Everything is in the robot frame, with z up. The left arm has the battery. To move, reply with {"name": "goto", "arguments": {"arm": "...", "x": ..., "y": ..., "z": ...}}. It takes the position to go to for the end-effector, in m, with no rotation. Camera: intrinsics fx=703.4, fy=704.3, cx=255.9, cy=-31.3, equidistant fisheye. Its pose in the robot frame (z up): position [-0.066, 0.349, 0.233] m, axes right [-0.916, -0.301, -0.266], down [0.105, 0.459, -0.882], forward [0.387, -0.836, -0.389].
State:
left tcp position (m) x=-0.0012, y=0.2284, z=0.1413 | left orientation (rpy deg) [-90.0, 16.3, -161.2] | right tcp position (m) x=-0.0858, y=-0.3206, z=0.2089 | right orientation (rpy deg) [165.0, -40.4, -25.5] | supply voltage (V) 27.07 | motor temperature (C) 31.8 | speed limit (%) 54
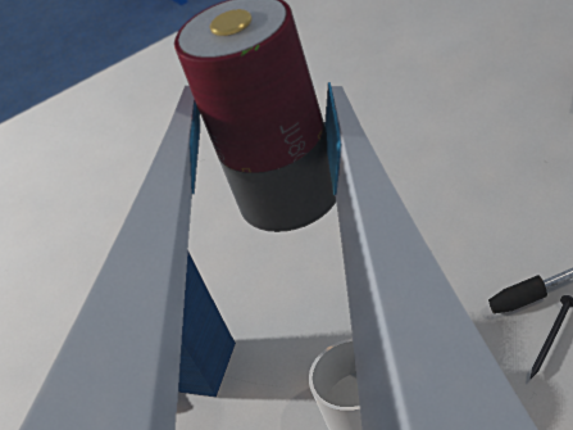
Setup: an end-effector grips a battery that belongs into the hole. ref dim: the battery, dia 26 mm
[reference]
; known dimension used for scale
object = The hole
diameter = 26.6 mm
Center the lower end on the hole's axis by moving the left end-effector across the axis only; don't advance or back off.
{"name": "goto", "arguments": {"arm": "left", "x": -0.0013, "y": 0.2283, "z": 0.1413}}

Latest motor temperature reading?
31.8 C

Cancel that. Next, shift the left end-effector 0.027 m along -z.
{"name": "goto", "arguments": {"arm": "left", "x": -0.0012, "y": 0.2284, "z": 0.1143}}
